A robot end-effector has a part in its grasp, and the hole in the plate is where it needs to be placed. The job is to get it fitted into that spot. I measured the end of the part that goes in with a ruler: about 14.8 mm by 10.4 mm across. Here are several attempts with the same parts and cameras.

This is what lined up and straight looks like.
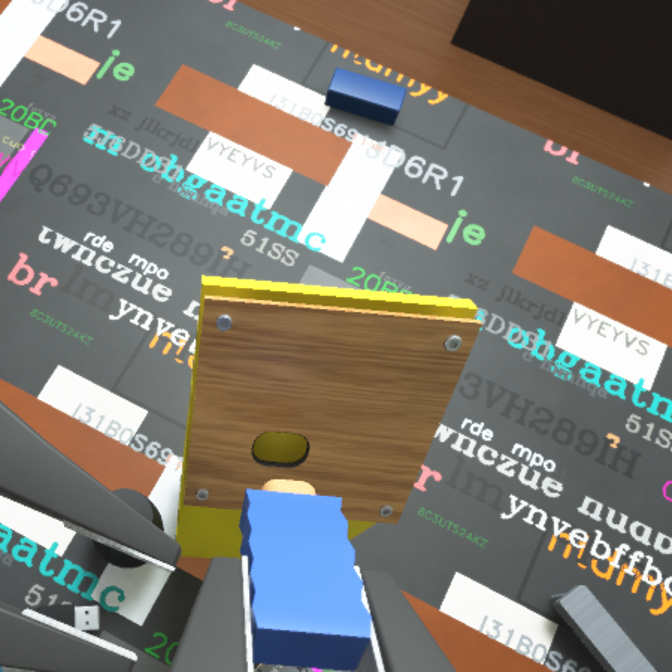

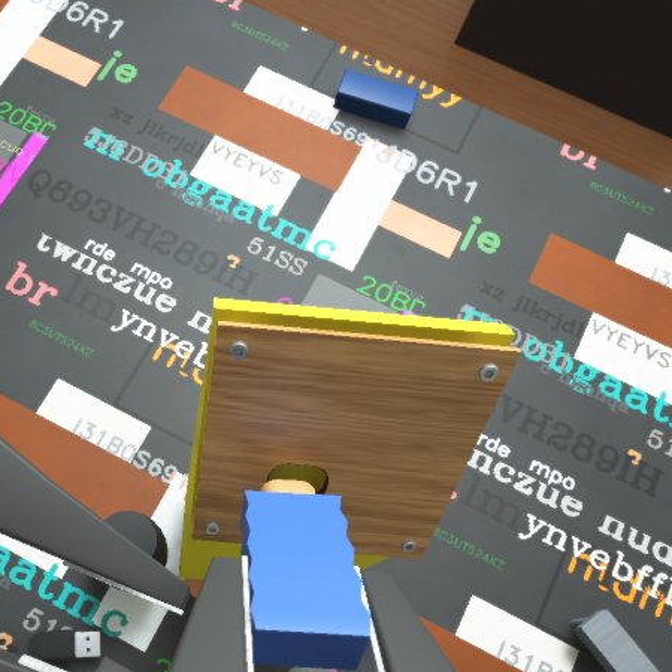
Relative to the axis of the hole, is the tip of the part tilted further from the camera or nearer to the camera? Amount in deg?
0°

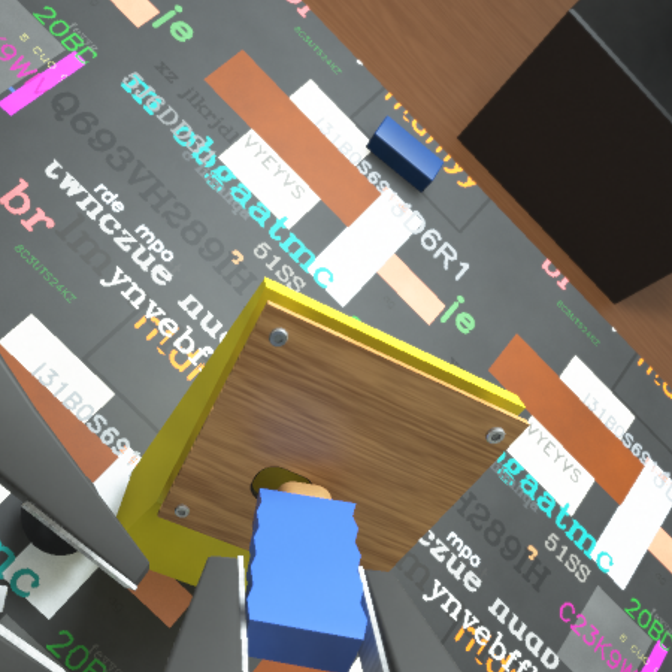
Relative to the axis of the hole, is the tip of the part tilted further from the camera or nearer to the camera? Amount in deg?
Further, 2°
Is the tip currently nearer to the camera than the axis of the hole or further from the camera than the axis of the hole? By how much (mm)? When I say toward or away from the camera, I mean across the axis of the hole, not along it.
Further, 3.1 mm

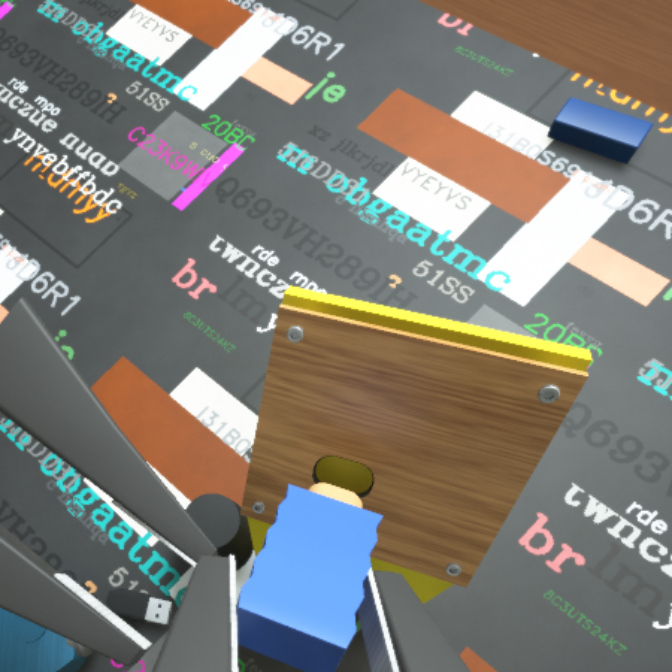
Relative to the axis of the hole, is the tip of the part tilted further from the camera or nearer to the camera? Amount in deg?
Nearer, 1°
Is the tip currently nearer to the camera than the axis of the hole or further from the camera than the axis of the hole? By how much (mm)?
Further, 0.1 mm

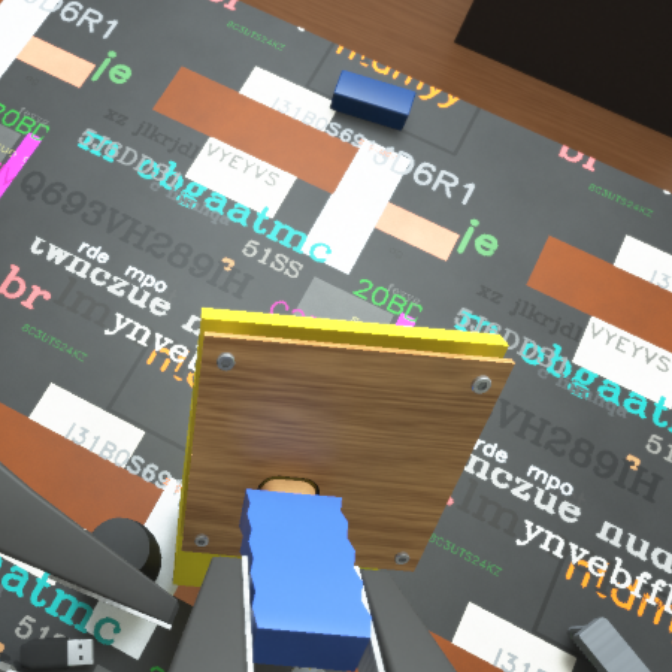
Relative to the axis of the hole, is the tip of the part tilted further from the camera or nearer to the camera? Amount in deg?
0°
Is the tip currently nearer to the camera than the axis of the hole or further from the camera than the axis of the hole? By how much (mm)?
Nearer, 0.4 mm

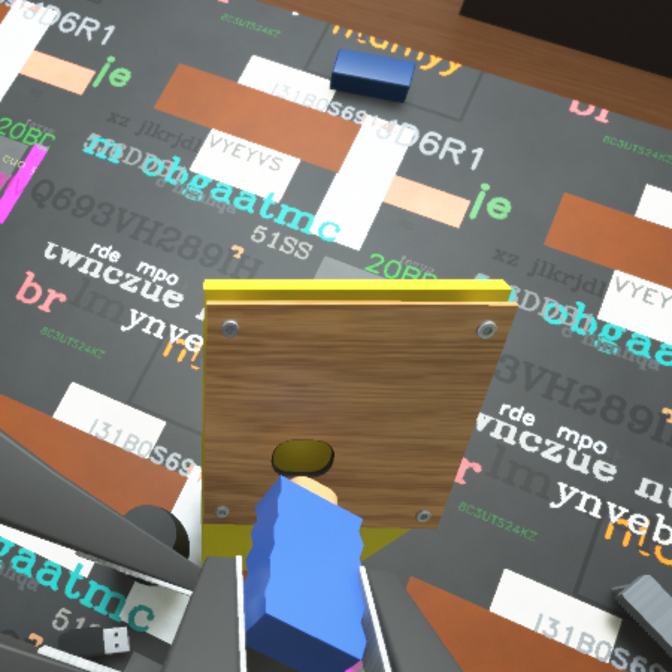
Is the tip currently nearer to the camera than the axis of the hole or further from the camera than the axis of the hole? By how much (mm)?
Further, 5.4 mm

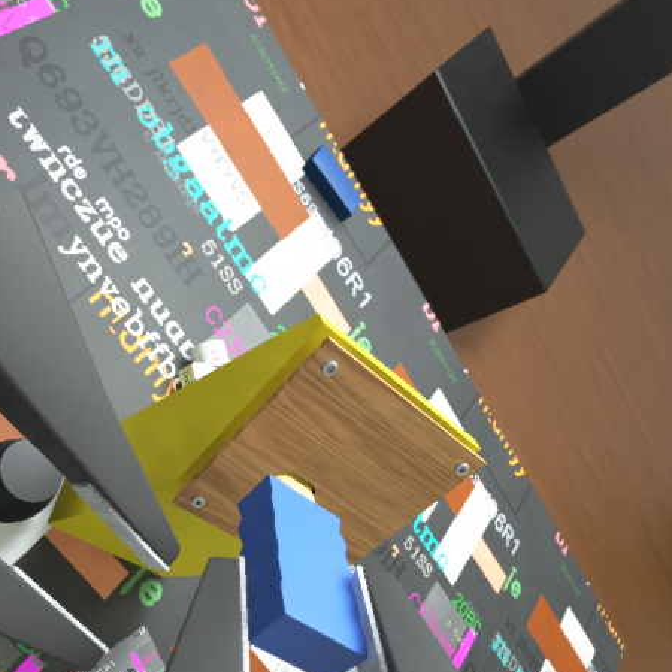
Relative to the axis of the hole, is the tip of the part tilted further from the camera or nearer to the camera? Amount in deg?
Further, 4°
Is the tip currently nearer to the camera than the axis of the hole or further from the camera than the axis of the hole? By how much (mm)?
Nearer, 16.5 mm

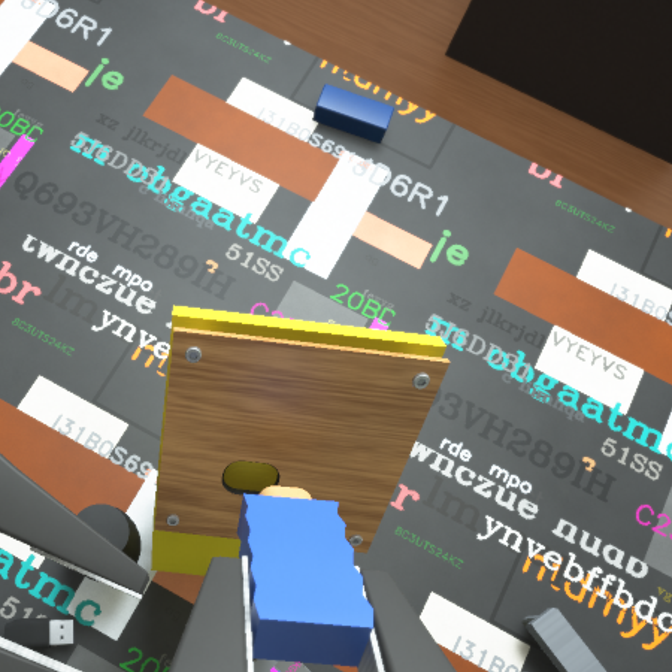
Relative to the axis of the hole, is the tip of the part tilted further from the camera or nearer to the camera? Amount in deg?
Further, 5°
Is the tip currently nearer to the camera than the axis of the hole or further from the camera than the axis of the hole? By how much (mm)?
Nearer, 2.2 mm
